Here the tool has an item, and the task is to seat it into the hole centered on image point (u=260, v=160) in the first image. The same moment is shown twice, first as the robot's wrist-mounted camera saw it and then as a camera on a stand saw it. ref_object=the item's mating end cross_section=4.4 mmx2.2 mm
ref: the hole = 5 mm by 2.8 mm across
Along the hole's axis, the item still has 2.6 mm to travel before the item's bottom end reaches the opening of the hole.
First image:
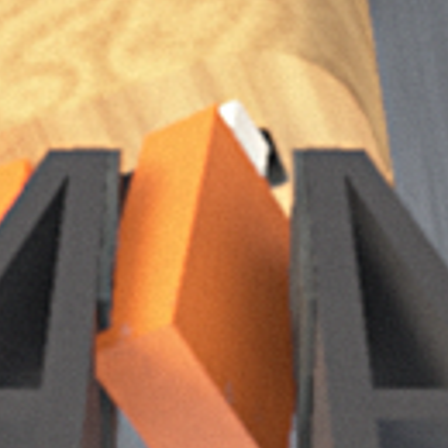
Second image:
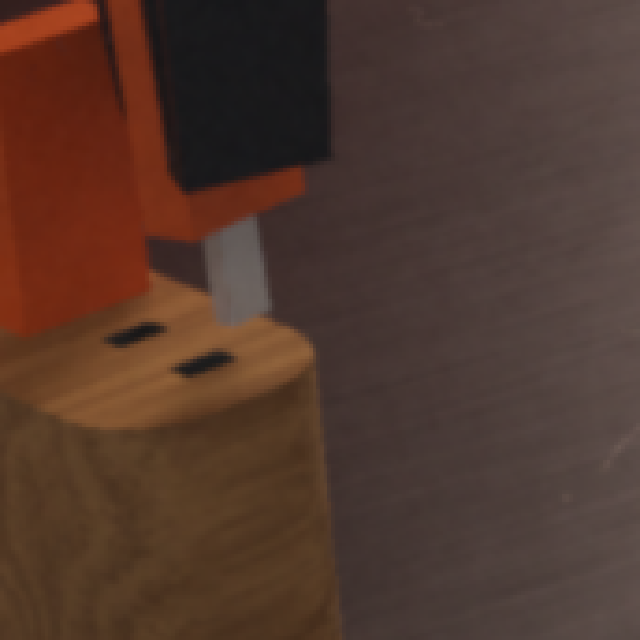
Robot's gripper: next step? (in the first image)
Tilt the item's rear end 5 deg to the right, pivoting on its leading end. Twist it 9 deg clockwise, as seen from its rear end. Move the item 1.4 mm to the right and 4.0 mm further from the camera. Then slide it straight in.
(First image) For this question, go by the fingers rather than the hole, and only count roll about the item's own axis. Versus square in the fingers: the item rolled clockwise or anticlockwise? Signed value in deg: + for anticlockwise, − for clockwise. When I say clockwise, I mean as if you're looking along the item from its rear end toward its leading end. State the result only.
30
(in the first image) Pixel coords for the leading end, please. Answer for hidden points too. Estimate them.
(240, 129)
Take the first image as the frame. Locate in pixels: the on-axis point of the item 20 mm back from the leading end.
(210, 291)
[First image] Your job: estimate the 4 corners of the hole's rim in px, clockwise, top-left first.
(230, 138), (266, 126), (290, 182), (254, 194)
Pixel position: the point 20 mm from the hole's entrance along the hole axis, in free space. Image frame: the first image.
(263, 313)
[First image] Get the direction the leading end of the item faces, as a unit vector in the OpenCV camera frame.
[0.10, -0.50, 0.86]
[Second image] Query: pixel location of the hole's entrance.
(203, 363)
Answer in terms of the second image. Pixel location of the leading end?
(243, 316)
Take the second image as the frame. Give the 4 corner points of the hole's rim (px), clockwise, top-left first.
(168, 368), (218, 349), (239, 358), (189, 378)
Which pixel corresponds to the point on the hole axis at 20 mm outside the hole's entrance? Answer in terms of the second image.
(178, 127)
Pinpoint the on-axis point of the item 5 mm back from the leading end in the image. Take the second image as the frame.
(233, 257)
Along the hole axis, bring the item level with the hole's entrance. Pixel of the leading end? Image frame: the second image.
(246, 347)
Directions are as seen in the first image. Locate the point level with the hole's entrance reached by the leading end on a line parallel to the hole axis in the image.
(240, 112)
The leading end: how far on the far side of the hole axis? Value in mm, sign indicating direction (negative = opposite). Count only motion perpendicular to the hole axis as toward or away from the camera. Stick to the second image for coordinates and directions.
2.4
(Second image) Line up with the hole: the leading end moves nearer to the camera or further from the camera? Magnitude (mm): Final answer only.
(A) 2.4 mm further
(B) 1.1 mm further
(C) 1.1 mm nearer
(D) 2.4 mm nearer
D
